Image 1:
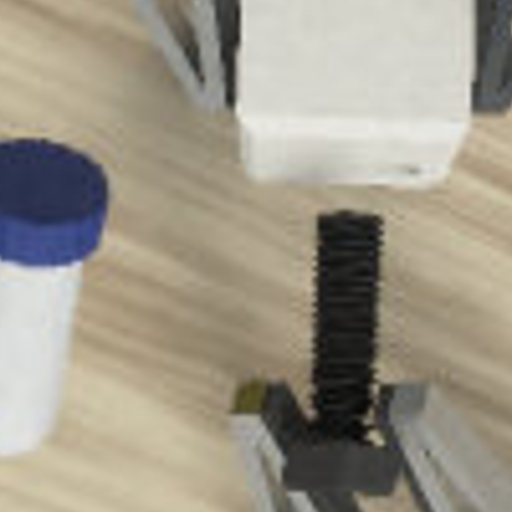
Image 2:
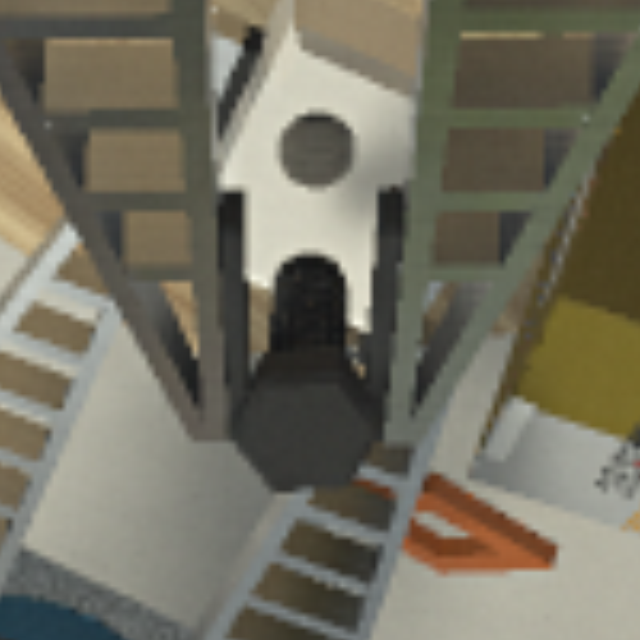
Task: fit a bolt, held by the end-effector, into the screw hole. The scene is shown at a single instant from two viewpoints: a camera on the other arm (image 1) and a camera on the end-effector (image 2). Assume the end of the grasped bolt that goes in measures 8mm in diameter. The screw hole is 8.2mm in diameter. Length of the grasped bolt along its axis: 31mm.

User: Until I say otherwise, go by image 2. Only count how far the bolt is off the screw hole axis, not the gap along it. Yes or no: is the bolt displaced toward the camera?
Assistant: No
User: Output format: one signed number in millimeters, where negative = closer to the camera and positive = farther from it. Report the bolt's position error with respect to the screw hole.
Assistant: 11.3
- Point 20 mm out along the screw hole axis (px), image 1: (379, 337)
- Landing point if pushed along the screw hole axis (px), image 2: (310, 252)
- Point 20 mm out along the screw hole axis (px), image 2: (315, 234)
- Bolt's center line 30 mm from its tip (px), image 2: (305, 433)
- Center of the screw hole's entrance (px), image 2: (316, 150)
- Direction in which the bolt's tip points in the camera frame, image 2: [0.08, -0.65, 0.76]
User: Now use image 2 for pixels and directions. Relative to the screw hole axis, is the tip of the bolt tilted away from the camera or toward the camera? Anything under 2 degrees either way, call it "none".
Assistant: none
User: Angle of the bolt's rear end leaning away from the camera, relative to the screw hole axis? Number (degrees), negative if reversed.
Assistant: 0
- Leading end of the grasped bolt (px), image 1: (350, 217)
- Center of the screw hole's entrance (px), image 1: (386, 170)
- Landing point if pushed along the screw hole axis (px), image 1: (353, 148)
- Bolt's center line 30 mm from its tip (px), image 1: (338, 486)
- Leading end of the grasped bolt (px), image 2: (309, 285)
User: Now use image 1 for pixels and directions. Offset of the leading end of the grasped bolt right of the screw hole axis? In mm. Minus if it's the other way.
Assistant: -3.9
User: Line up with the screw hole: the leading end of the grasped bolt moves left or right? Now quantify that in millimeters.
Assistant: Right, 3.9 mm
